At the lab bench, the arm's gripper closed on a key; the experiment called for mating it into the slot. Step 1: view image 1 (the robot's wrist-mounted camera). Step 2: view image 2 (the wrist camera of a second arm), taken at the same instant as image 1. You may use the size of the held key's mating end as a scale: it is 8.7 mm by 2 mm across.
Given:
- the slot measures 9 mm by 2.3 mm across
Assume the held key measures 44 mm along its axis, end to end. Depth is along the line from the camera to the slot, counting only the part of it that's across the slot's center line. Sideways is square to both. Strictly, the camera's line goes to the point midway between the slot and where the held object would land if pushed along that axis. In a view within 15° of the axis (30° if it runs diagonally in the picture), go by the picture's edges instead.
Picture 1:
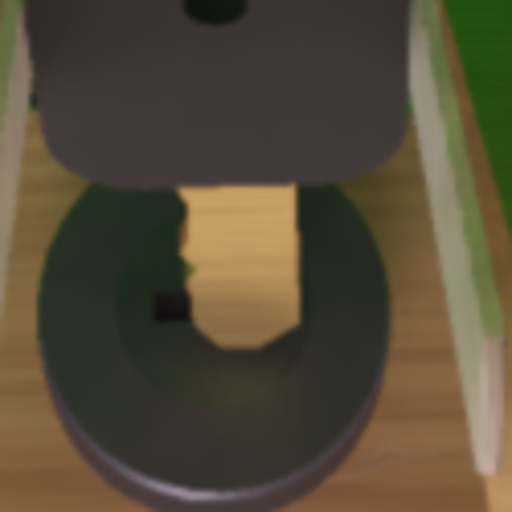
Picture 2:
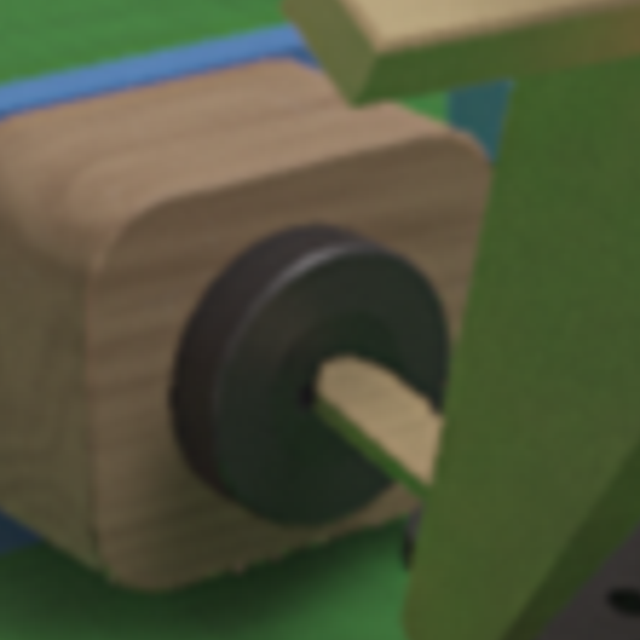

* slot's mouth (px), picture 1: (213, 304)
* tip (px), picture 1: (240, 334)
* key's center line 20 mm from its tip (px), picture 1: (228, 171)
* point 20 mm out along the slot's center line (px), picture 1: (213, 207)
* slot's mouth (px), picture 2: (337, 388)
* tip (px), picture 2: (334, 371)
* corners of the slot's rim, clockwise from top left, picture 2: (295, 388), (377, 365), (377, 389), (295, 413)
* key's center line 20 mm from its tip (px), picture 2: (477, 492)
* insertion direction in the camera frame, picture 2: [-0.64, -0.26, 0.72]
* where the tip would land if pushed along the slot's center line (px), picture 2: (320, 364)
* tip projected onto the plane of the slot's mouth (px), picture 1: (239, 342)
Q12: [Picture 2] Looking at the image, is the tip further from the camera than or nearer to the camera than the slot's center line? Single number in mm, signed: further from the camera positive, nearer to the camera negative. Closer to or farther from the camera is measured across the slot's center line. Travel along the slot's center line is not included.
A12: -3
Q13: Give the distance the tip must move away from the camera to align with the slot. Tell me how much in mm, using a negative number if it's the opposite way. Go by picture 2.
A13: 3
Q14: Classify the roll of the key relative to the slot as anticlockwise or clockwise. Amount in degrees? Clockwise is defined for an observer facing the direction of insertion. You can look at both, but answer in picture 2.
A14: clockwise, 2°
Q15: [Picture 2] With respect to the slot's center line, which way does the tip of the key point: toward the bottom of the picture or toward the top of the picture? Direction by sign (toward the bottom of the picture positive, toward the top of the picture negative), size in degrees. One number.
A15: -10
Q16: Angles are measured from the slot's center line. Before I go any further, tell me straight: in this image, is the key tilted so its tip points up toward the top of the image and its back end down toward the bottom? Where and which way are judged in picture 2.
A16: Yes
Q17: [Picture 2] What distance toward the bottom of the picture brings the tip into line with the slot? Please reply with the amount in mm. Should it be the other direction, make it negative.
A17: 1
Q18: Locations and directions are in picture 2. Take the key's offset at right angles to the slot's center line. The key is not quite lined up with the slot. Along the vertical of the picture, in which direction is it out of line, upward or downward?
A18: Upward
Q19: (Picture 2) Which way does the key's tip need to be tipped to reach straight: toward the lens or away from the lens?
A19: Away from the lens, by 10°.
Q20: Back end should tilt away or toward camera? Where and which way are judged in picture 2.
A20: toward
